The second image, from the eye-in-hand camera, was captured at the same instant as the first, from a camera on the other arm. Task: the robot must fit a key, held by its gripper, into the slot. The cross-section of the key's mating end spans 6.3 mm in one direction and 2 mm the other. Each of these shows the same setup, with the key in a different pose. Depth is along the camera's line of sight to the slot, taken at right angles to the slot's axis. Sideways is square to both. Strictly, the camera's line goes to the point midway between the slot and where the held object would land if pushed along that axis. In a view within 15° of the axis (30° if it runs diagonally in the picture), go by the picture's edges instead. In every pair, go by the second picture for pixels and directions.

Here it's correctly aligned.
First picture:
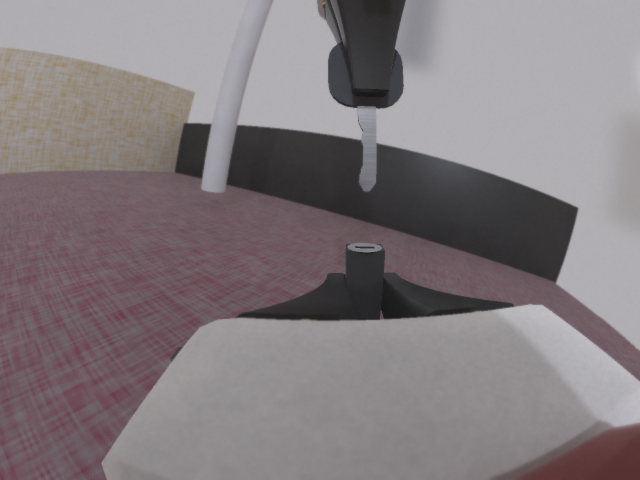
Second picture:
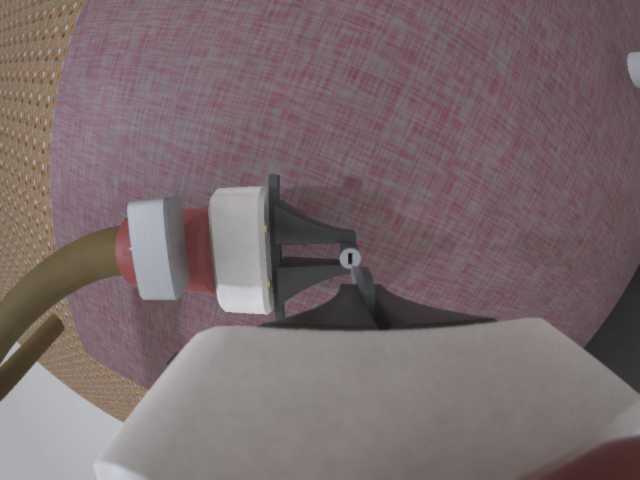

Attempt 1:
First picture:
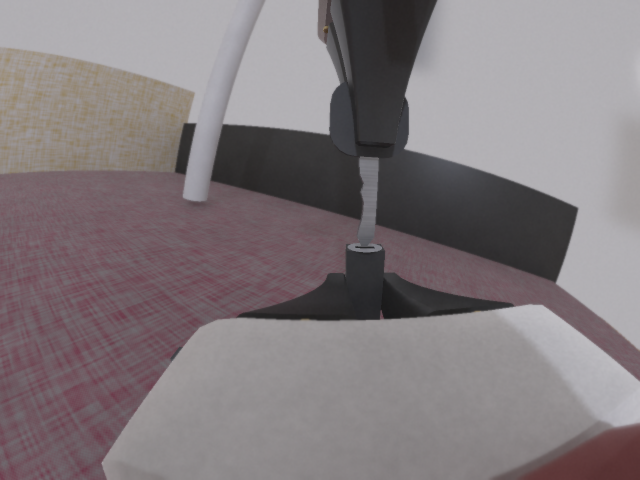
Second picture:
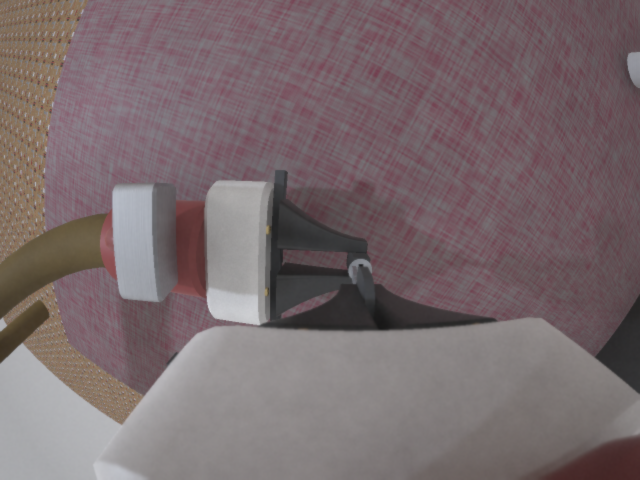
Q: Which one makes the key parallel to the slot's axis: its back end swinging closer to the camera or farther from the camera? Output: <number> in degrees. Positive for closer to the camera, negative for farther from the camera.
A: 1.8

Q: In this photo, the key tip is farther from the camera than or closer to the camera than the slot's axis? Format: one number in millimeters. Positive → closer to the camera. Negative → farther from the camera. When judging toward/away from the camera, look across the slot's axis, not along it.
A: 2.5
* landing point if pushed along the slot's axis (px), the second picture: [352, 268]
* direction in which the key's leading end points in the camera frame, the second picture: [0.00, -0.20, 0.98]

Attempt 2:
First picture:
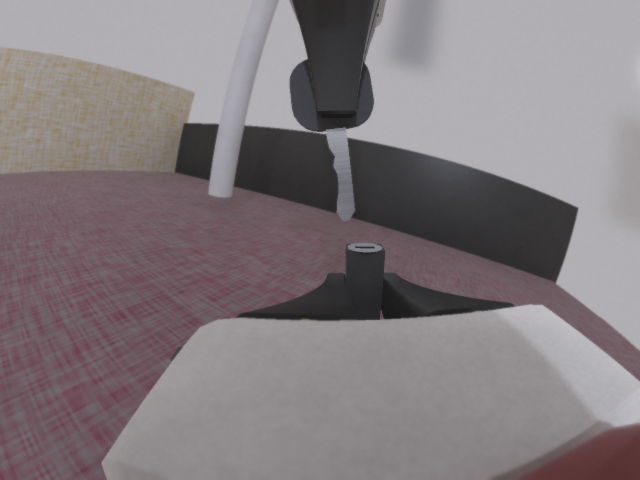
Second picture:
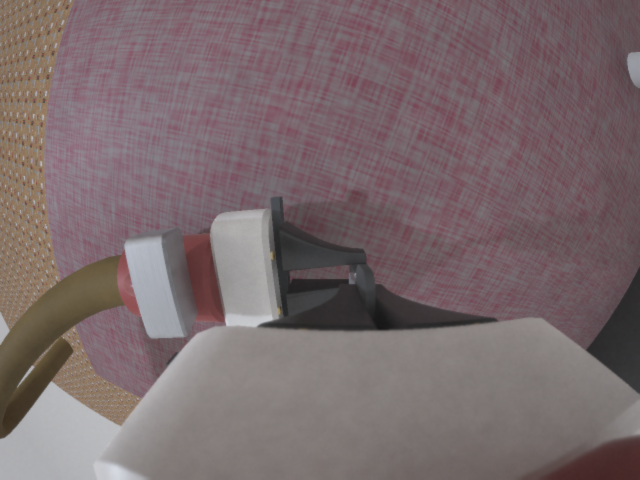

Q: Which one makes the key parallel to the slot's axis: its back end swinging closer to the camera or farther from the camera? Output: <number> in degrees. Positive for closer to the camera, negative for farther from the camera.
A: -5.8

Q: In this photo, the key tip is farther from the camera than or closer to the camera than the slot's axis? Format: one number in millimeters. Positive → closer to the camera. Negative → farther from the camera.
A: 8.6

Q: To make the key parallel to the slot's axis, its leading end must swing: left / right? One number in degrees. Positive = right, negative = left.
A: 3.4
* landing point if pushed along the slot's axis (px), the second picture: [349, 269]
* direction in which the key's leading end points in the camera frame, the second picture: [-0.02, -0.09, 1.00]

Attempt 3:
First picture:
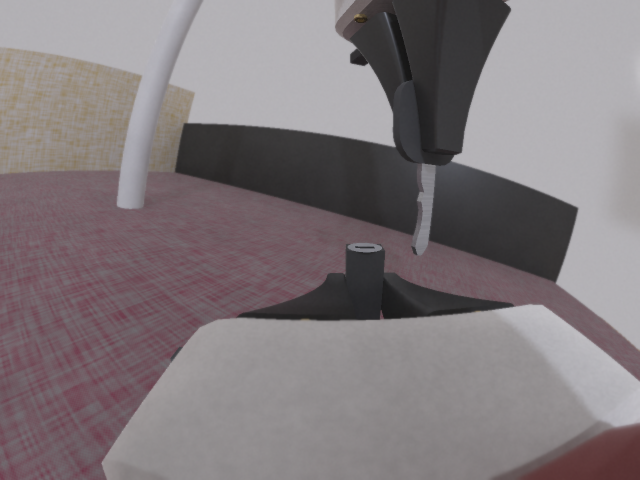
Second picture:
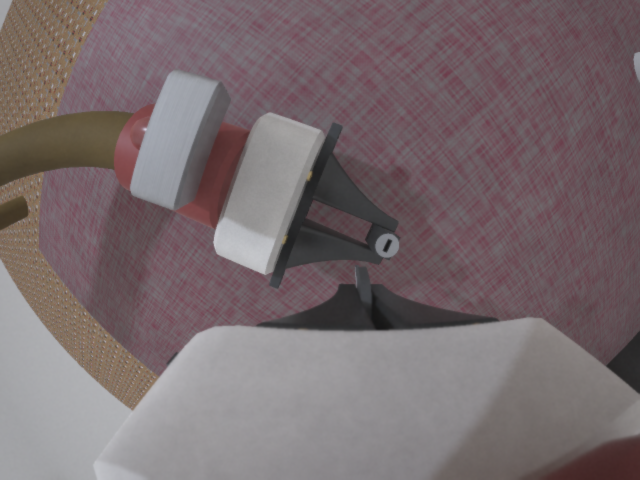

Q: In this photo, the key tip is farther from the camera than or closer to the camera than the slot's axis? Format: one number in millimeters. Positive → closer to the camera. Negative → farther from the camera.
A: -1.8

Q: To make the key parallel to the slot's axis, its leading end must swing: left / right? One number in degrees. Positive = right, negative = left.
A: -2.6
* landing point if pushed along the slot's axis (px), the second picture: [356, 267]
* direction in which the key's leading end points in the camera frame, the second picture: [0.05, -0.22, 0.97]
